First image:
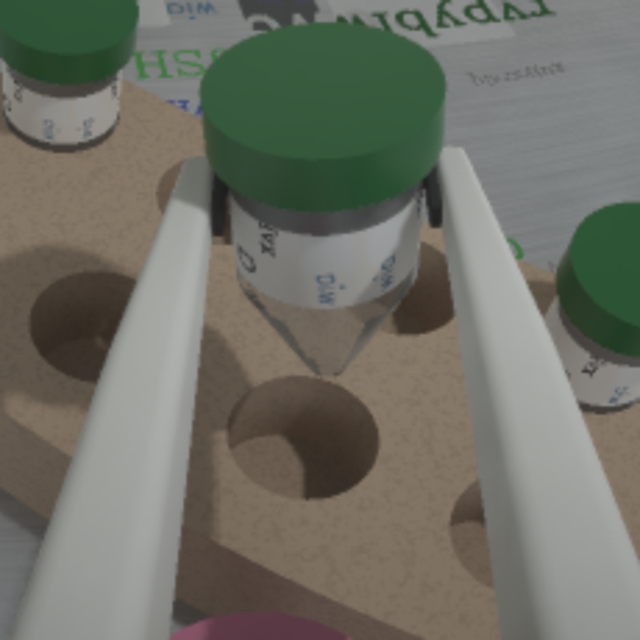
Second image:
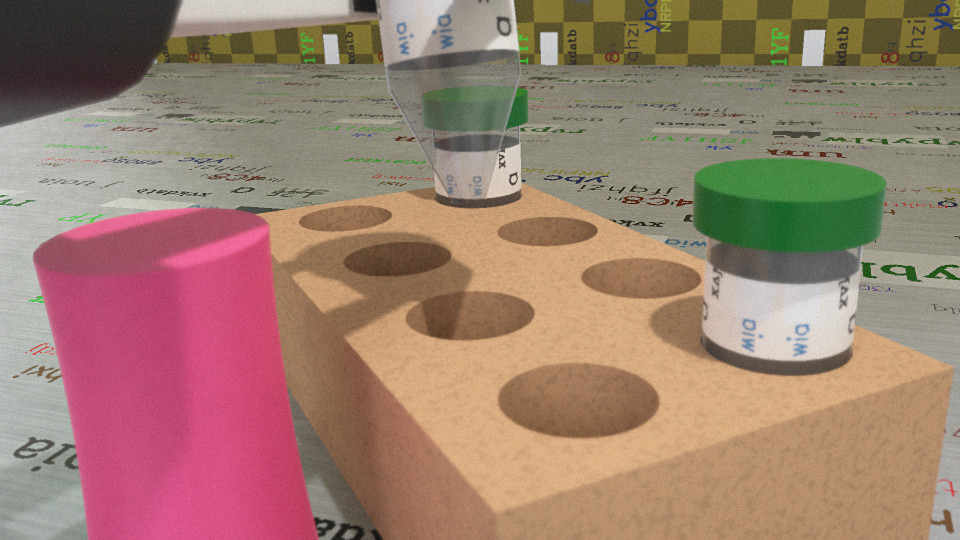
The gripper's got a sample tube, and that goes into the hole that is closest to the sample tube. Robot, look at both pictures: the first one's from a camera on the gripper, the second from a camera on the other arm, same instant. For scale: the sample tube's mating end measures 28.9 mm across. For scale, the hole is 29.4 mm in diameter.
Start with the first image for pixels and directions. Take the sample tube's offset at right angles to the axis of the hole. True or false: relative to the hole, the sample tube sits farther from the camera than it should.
True
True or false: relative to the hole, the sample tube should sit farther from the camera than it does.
False
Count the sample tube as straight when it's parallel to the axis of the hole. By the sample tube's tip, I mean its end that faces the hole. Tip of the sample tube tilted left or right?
Right
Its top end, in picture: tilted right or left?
left
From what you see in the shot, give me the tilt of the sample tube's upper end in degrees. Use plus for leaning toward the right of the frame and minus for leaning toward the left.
-12°
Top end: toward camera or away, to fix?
toward
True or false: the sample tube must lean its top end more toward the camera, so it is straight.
True
